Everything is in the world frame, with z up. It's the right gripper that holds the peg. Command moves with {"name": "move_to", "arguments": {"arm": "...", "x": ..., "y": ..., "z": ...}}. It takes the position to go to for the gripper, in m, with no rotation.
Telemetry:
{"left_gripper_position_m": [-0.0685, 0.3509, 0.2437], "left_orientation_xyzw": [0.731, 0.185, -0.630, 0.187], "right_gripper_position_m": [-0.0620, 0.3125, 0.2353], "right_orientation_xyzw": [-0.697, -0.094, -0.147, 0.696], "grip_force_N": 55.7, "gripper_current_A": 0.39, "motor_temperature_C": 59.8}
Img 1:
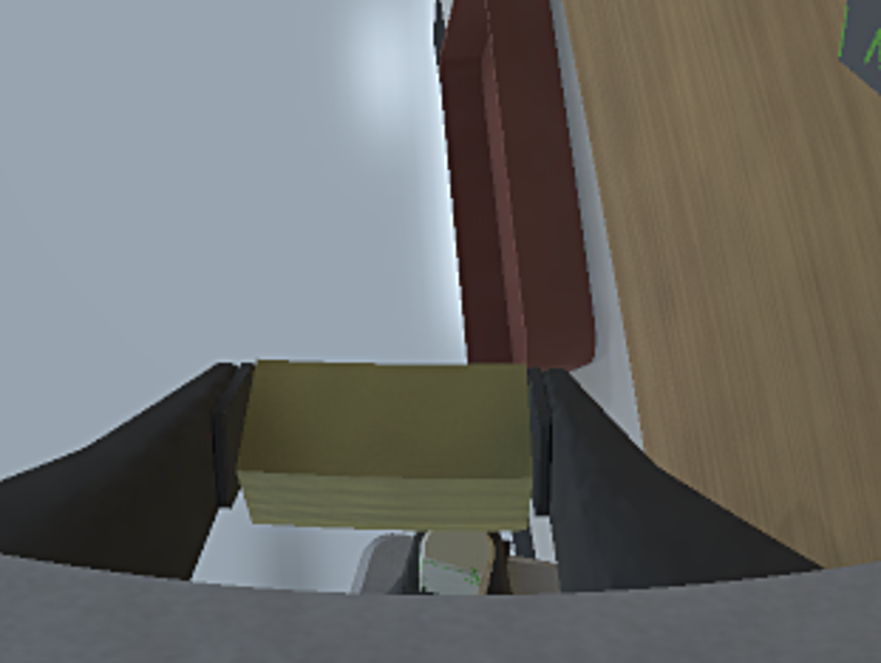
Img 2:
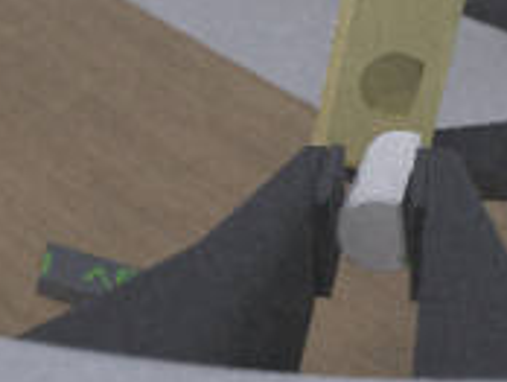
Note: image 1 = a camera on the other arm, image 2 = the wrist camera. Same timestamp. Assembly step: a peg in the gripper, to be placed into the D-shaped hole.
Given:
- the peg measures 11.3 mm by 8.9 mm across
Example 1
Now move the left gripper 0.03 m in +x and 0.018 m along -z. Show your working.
Now at [-0.0685, 0.3509, 0.2437]
Move by [0.0300, 0.0000, -0.0180]
x: -0.0685 + 0.0300 = -0.0385
y: 0.3509 + 0.0000 = 0.3509
z: 0.2437 - 0.0180 = 0.2257
=> {"name": "move_to", "arguments": {"arm": "left", "x": -0.0385, "y": 0.3509, "z": 0.2257}}
